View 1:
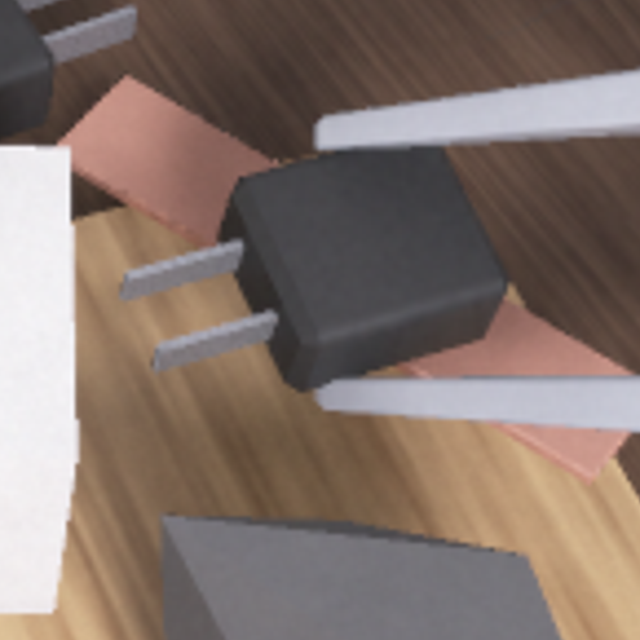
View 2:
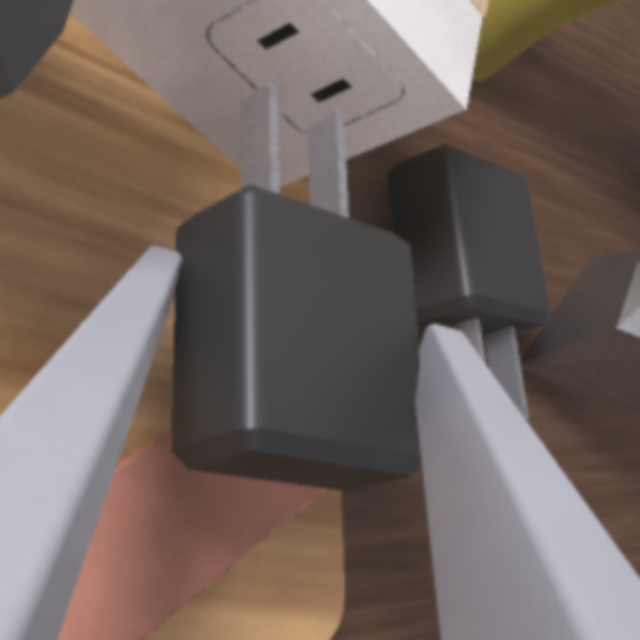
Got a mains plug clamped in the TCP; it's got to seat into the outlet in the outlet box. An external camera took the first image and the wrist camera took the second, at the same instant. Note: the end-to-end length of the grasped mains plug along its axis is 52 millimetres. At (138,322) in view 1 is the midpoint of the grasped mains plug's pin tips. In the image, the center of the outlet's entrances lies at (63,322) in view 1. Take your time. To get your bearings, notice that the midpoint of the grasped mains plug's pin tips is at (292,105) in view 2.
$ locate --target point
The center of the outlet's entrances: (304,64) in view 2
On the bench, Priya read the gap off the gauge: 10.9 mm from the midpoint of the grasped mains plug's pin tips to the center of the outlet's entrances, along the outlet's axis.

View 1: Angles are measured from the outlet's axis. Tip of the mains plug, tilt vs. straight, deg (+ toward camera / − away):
12°

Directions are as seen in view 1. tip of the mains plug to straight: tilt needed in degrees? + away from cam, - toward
+12°

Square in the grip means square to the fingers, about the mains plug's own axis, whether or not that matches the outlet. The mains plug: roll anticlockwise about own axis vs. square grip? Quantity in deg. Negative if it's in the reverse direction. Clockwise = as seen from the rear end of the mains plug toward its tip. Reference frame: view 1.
-31

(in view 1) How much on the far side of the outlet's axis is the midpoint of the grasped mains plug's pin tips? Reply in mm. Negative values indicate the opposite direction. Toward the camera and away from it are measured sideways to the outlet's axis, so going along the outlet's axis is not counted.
-2
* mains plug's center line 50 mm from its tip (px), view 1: (448,234)
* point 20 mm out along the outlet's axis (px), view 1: (198,325)
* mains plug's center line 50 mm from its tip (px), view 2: (302,452)
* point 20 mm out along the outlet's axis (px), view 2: (274,158)
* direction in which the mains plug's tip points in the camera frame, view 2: [-0.03, -0.90, 0.43]
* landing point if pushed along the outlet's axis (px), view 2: (308,55)
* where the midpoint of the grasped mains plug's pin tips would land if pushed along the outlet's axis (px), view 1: (64,321)
